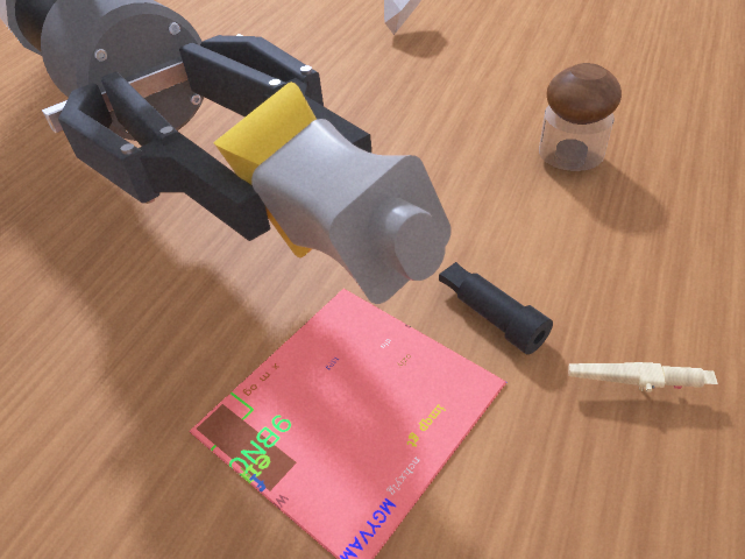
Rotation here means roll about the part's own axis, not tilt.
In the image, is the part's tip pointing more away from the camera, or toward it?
toward
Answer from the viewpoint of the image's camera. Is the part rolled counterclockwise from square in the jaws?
yes
